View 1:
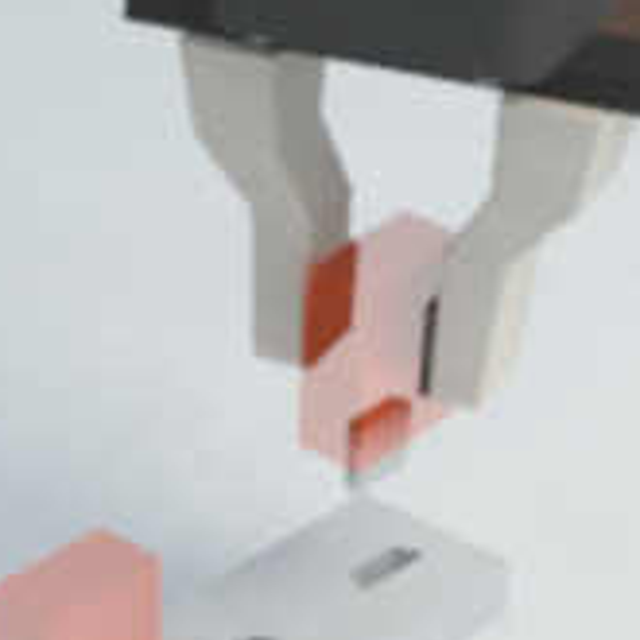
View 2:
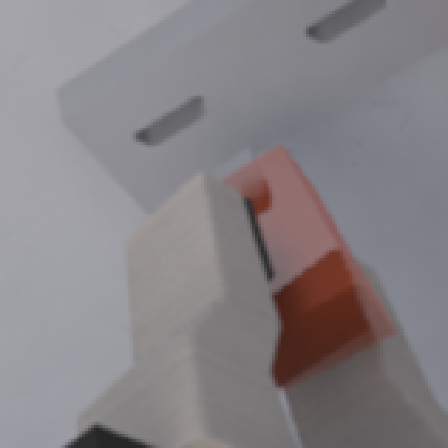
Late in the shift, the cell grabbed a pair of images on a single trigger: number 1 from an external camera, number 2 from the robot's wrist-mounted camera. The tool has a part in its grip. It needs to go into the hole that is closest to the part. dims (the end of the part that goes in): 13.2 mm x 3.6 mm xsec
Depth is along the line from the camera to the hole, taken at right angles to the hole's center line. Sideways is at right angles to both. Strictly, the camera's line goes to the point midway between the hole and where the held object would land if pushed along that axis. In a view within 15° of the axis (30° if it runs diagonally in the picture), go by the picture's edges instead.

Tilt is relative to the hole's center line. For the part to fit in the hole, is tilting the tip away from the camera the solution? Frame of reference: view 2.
No
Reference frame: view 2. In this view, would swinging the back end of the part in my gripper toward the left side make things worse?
No
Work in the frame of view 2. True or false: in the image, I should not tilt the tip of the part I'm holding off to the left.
True
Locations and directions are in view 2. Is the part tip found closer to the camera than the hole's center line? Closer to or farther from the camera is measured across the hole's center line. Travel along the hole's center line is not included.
yes
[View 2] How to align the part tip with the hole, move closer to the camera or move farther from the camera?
farther
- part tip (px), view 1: (373, 475)
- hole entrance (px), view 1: (383, 566)
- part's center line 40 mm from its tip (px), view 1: (386, 258)
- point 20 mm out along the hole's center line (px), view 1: (389, 462)
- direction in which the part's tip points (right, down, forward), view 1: [0.03, 0.84, 0.54]
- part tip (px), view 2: (219, 174)
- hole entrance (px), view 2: (172, 123)
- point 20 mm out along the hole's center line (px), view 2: (195, 191)
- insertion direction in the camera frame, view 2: [-0.06, -0.66, 0.75]
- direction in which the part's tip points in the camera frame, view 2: [-0.06, -0.61, 0.79]
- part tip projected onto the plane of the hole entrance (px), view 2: (193, 105)
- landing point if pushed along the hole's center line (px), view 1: (368, 581)
